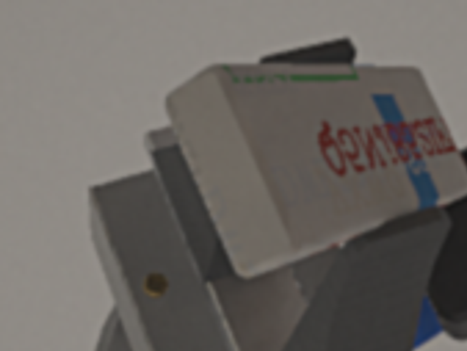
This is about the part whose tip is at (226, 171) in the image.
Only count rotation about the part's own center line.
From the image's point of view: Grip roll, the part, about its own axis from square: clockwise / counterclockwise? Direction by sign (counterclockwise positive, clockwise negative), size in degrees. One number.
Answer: -9.9
